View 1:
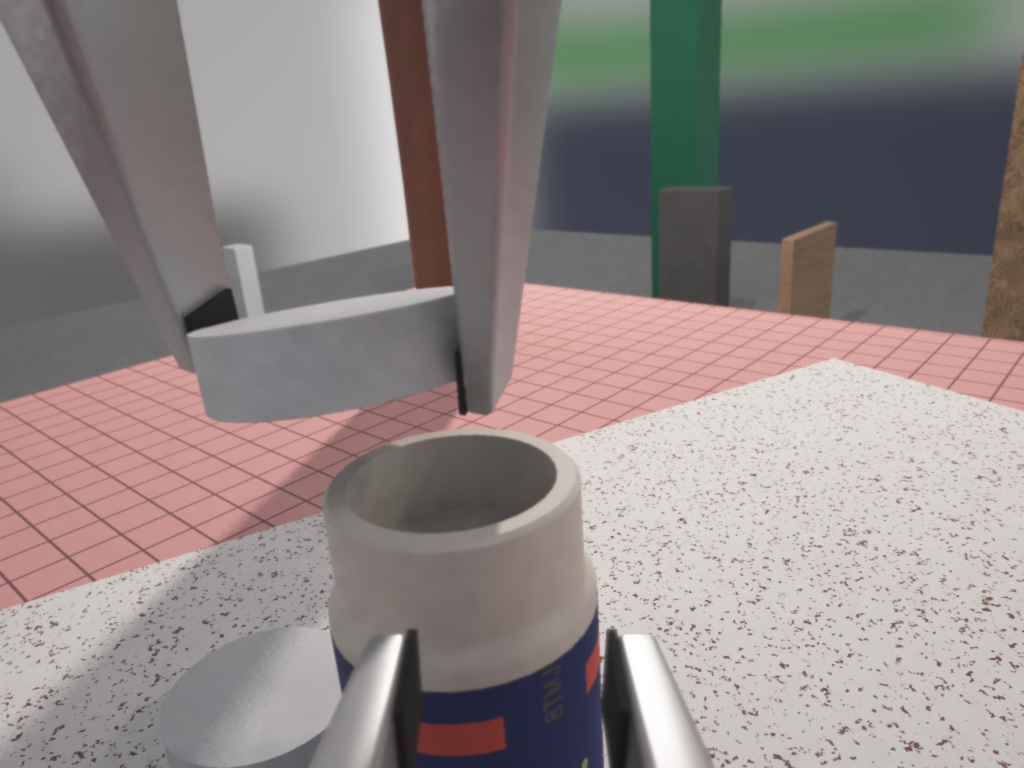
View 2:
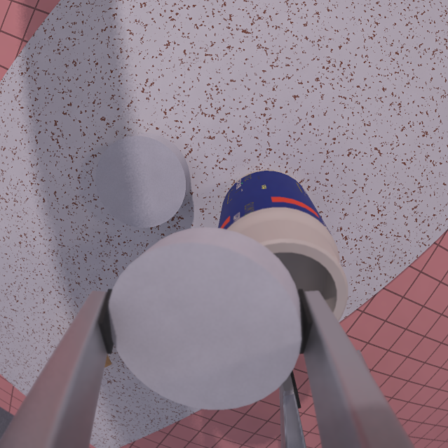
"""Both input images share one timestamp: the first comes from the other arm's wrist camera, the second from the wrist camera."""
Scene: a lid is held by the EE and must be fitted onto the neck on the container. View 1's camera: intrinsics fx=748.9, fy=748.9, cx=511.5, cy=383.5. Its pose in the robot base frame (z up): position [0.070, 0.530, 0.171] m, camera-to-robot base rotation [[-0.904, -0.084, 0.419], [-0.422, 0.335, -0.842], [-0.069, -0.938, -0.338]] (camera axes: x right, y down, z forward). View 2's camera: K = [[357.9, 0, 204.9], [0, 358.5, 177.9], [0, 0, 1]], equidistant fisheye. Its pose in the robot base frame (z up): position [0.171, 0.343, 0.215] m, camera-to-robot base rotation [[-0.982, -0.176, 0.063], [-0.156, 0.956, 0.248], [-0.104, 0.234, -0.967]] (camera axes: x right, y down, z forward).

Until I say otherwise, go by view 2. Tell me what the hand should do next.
Swing the lid's back end 6 deg right and 7 deg farther from the camera, pivoting on its leading end. Shift the lid 24 mm right and 8 mm farther from the camera. Then push it straight on.
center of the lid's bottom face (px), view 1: (347, 384)
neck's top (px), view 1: (451, 477)
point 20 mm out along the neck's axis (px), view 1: (441, 384)
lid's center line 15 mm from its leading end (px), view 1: (333, 314)
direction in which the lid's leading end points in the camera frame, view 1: [0.15, 0.97, 0.20]
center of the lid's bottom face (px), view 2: (210, 311)
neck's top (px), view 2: (281, 303)
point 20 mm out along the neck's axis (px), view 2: (285, 336)
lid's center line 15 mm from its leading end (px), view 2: (200, 335)
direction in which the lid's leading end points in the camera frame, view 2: [0.22, -0.12, 0.97]
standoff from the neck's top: 17 mm
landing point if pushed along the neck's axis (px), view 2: (215, 285)
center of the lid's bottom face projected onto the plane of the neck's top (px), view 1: (358, 455)
